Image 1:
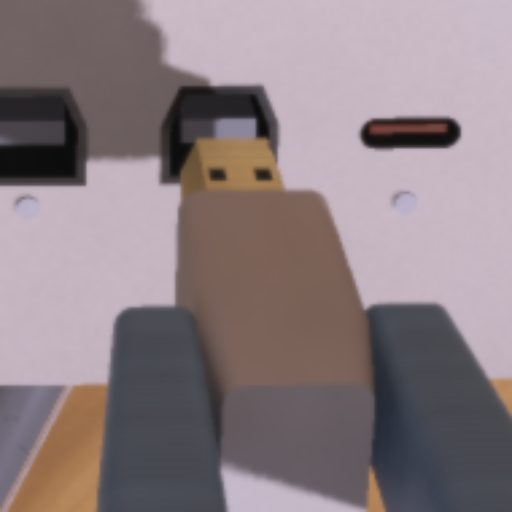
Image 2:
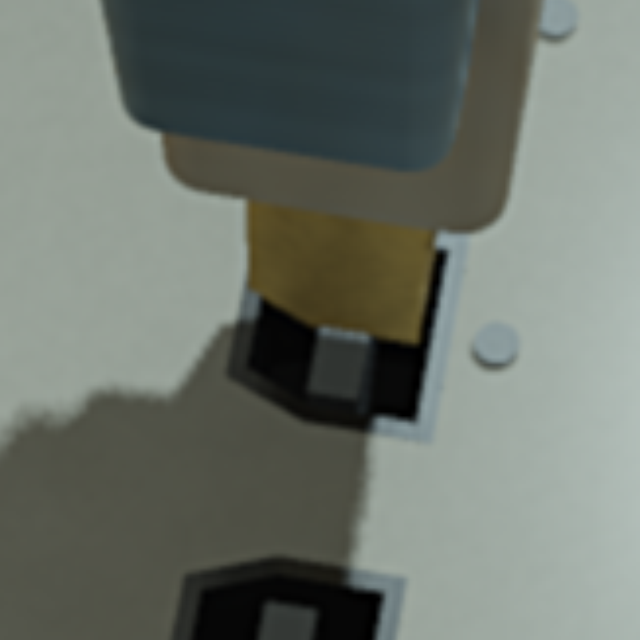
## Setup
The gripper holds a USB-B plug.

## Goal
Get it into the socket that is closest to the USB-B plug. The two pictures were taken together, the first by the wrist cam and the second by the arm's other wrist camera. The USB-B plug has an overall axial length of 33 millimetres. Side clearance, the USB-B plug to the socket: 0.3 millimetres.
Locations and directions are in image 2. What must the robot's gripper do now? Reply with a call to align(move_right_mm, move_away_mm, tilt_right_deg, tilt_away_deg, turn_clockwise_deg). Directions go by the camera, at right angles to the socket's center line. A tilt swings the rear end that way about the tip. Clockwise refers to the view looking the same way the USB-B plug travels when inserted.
align(0.1, 0.0, 0, 0, 0)
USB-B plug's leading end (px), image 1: (229, 177)
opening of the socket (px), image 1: (219, 135)
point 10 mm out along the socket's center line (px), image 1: (234, 197)
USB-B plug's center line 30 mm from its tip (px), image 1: (288, 429)
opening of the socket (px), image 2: (345, 321)
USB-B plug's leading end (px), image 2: (346, 245)
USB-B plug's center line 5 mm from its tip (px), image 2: (349, 184)
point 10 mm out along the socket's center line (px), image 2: (350, 209)
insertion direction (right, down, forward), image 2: [0.00, 0.25, 0.97]
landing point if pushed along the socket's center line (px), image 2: (343, 322)
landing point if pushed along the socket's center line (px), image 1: (219, 134)
